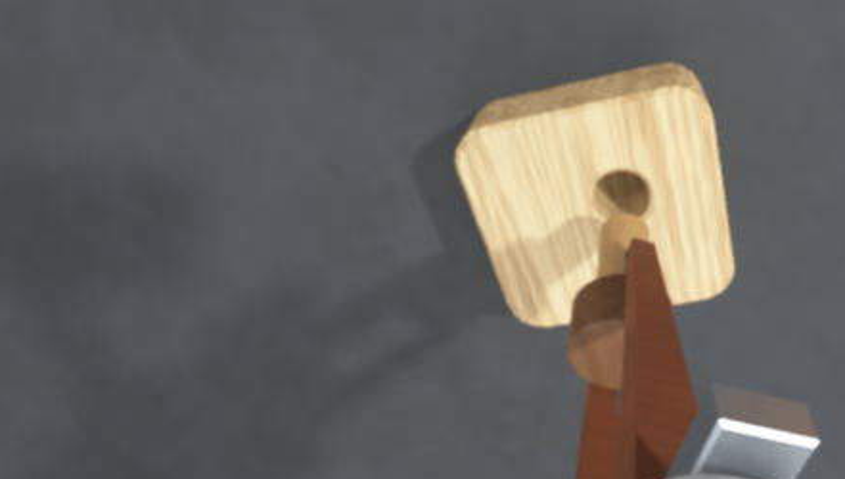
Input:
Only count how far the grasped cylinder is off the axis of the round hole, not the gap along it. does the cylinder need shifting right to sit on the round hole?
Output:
no
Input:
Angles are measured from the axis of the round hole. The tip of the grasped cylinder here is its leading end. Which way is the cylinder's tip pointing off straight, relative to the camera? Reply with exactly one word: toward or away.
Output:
toward
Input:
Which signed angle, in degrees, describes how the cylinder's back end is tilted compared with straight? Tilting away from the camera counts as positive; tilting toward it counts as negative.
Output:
+11°
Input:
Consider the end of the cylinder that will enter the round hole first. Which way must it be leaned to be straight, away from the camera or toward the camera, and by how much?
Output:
Away from the camera, 11°
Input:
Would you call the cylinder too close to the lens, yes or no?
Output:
No
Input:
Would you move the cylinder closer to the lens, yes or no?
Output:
Yes
